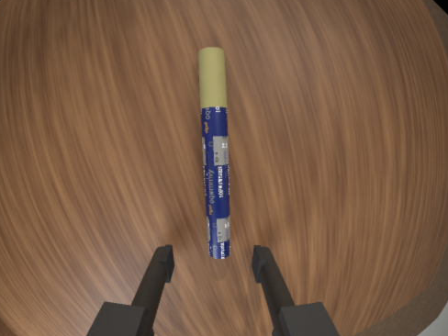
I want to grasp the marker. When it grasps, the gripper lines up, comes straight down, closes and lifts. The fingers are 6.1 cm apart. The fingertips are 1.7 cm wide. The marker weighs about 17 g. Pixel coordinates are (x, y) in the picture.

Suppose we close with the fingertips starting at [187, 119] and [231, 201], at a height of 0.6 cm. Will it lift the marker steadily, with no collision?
No.
